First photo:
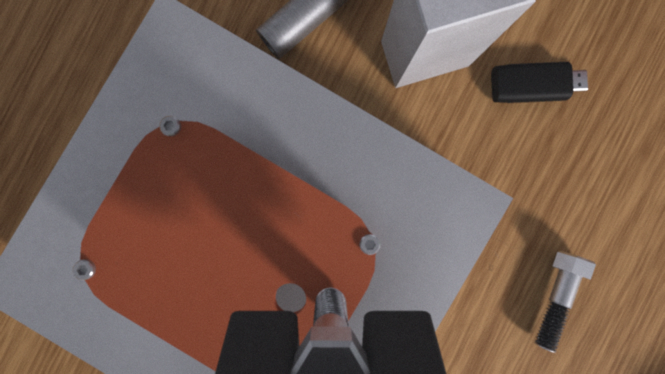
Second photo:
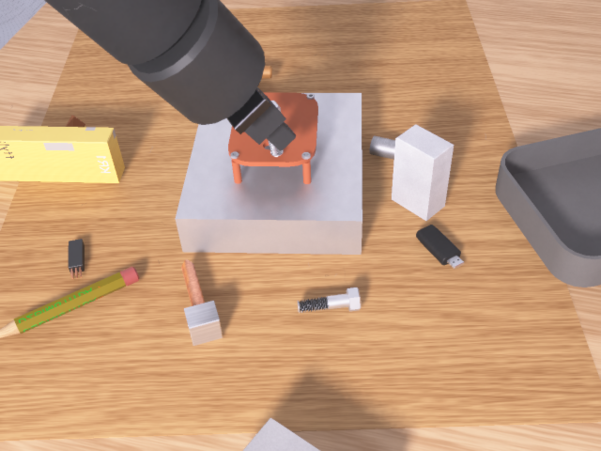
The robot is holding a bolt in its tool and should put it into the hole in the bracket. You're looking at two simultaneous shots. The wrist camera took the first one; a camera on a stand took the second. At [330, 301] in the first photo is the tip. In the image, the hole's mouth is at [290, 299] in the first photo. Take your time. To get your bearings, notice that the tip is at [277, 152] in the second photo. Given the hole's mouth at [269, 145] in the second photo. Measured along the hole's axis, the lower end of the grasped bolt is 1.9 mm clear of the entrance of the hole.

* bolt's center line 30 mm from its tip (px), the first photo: [330, 360]
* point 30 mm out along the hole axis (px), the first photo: [273, 339]
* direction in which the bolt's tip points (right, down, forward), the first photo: [0.00, -0.09, 1.00]
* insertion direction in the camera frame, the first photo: [0.00, 0.02, 1.00]
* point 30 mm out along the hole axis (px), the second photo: [266, 106]
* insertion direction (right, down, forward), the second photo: [0.04, 0.70, 0.71]
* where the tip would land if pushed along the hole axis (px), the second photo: [277, 154]
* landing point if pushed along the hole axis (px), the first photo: [330, 299]
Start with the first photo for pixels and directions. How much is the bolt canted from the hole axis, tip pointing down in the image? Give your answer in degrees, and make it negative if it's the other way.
-6.0
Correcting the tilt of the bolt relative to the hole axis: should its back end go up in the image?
yes
